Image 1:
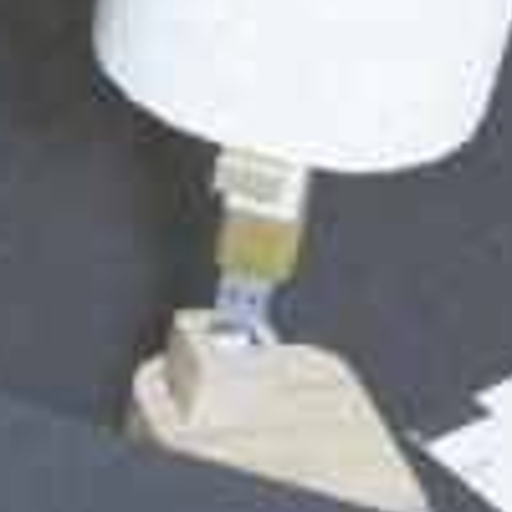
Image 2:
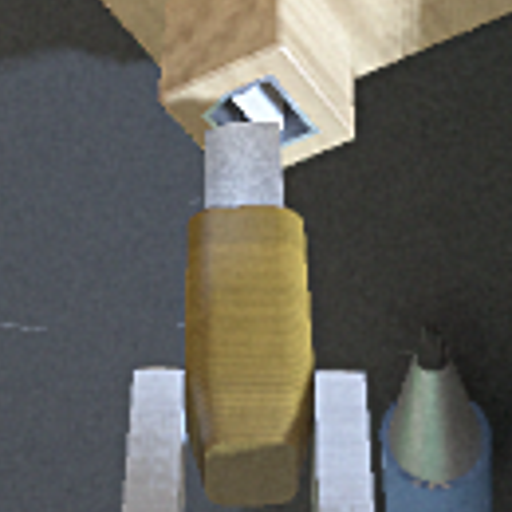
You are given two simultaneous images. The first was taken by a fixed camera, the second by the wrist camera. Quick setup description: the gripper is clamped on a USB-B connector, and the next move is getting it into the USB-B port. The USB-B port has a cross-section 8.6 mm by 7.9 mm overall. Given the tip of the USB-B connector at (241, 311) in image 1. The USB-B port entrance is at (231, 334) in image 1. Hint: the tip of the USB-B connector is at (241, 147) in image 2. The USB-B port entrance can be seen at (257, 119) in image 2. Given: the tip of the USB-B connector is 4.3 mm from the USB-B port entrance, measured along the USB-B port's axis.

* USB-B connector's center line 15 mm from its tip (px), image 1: (257, 243)
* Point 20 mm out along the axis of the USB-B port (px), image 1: (254, 242)
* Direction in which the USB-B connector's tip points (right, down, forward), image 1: [-0.11, 0.68, 0.72]
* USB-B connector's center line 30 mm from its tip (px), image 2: (250, 431)
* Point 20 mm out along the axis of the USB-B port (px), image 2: (257, 286)
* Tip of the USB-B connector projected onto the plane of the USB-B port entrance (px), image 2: (242, 115)
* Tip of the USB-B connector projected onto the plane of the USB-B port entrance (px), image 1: (236, 330)

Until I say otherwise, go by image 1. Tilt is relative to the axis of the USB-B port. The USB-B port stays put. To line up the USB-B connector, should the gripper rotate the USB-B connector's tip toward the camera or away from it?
Rotate the tip 1.9° toward the camera.

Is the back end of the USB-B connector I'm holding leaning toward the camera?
Yes.

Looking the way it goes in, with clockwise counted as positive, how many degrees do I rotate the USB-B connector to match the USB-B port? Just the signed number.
-31.8

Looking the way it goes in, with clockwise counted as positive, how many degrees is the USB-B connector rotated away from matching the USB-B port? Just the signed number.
+31.8

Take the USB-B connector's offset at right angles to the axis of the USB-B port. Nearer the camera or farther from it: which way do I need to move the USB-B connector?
Nearer the camera.

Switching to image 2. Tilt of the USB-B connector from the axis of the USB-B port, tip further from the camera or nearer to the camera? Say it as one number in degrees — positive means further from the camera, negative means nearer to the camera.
-0.8
